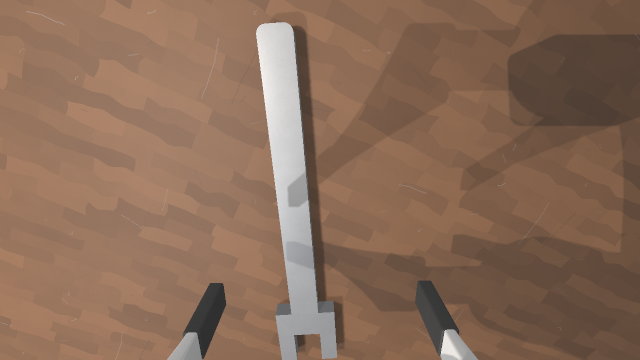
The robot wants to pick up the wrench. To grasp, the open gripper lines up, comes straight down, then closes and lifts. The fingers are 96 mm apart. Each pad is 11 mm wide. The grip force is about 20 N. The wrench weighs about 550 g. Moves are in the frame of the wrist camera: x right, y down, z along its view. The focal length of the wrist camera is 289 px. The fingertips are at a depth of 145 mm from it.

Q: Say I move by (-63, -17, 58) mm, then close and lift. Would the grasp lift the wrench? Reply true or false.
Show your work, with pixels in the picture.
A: Open fingertips: (161, 237) and (298, 236)
Their height above the table: 10 mm
Way in: a finger hits the wrench at (299, 245).
Answer: false

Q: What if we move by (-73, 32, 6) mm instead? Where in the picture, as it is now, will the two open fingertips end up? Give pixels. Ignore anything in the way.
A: (90, 349) and (273, 347)

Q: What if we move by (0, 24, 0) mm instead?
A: (225, 340) and (415, 338)

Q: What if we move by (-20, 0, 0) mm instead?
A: (185, 293) and (376, 291)
